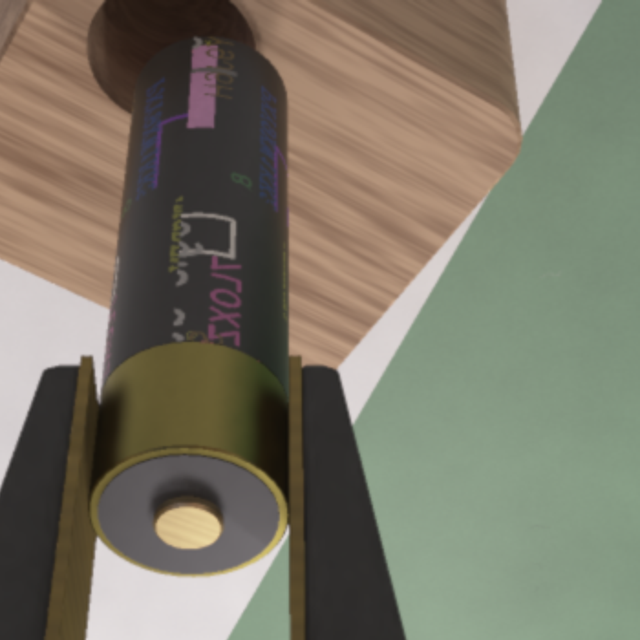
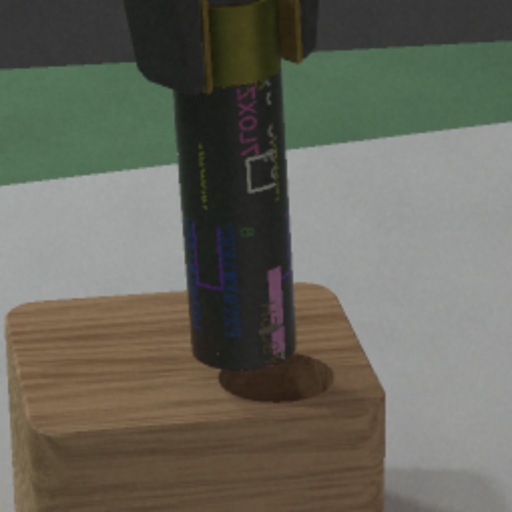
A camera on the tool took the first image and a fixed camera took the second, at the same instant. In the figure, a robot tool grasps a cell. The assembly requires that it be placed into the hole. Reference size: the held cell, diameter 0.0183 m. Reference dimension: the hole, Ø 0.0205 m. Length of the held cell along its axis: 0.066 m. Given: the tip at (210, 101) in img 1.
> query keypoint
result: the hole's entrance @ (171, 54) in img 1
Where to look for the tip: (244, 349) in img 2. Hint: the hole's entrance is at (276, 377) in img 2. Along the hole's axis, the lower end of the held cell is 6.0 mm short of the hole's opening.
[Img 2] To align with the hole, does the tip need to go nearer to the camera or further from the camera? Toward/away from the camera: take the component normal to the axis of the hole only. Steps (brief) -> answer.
Img 2: tip at (244, 349), hole at (276, 377)
Img 1: tip at (210, 101), hole at (171, 54)
Let g be the gap along the axis, d the offset away from img 2's camera, and s the offset to the right in img 2
s ≈ -5.6 mm
In img 2 it looks 4.8 mm out along the axis: 0.9 g + 0.43 d = 4.8
In img 1 it looks 5.5 mm across the axis (right is positive): -0.5 d - 0.87 s = 5.5
Solving: g = 5.9 mm, d = -1.3 mm
Answer: Further

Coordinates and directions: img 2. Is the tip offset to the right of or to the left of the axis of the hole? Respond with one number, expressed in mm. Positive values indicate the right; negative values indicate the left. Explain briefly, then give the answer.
Tip at (244, 349), hole at (276, 377)
Gap along the axis ≈ 6.0 mm
Pushed straight in, it lands at (244, 380)
Its miss has a component of 31.8 px to the left
Scale that way ≈ 5.7 px/mm
Offset = 31.8 / 5.7 = 5.6 mm
Answer: -5.6

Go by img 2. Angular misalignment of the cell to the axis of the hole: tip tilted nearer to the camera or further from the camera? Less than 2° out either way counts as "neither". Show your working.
Tip at (244, 349)
50 mm back along its center line: (226, 76)
If it were straight, that would be at (241, 76)
The difference has a component of 0.4 px nearer to the camera
At about 2.0 px/mm, that's 0.4 / 2.0 = 0.2 mm
Its back end leans asin(0.2 / 50) = 0° that way
Answer: neither

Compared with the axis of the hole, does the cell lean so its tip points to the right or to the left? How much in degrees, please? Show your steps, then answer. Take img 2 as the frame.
Tip at (244, 349)
50 mm back along its center line: (226, 76)
If it were straight, that would be at (241, 76)
The difference has a component of 14.8 px to the left
At about 6.05 px/mm, that's 14.8 / 6.05 = 2.4 mm
Its back end leans asin(2.4 / 50) = 3° that way, so its tip points to the right
Answer: Right, 3°
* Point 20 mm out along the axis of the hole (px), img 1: (155, 149)
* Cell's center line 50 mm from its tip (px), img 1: (195, 399)
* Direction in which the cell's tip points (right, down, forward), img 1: [0.00, -0.73, 0.69]
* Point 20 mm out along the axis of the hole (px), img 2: (276, 272)
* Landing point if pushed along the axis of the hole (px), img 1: (214, 74)
